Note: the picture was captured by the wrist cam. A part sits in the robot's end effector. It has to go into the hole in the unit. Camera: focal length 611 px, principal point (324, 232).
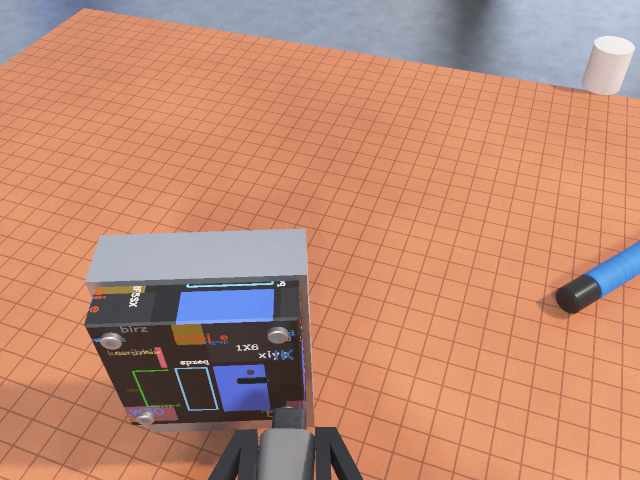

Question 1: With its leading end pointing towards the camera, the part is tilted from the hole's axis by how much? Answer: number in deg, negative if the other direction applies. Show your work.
If it were straight, the part would be seen about 61° from end-on
It's seen about 59° from end-on
Its tail end leans 61 - 59 = 2° towards the camera, so its leading end points away from the camera
Answer: -2

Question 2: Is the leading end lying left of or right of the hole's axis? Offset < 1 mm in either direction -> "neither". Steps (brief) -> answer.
Leading end at (290, 410), hole at (252, 380)
Gap along the axis ≈ 14.1 mm
Pushed straight in, it lands at (290, 361)
Its miss has a component of 37.5 px right
Scale that way ≈ 3.73 px/mm
Offset = 37.5 / 3.73 = 10.1 mm
Answer: Right

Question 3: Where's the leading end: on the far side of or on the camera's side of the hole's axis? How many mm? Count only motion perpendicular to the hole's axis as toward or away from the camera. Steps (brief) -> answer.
Leading end at (290, 410), hole at (252, 380)
Gap along the axis ≈ 14.1 mm
Pushed straight in, it lands at (290, 361)
Its miss has a component of 19.6 px towards the camera
Scale that way ≈ 2.06 px/mm
Offset = 19.6 / 2.06 = 9.5 mm
Answer: Camera's side, 9.5 mm

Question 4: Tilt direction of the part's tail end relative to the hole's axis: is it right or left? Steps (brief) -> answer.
Leading end at (290, 410)
10 mm back along its center line: (287, 448)
If it were straight, that would be at (289, 448)
The difference has a component of 2.6 px left
At about 4.24 px/mm, that's 2.6 / 4.24 = 0.6 mm
Its tail end leans asin(0.6 / 10) = 3° that way, so its leading end points right
Answer: Left

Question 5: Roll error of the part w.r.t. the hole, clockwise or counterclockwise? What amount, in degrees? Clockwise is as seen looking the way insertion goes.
Clockwise, 1°

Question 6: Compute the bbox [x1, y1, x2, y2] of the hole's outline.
[235, 377, 268, 384]

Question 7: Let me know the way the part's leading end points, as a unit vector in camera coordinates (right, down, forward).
[0.03, -0.68, 0.73]

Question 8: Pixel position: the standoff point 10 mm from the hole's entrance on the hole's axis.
(250, 413)

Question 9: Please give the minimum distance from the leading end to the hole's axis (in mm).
13.8 mm
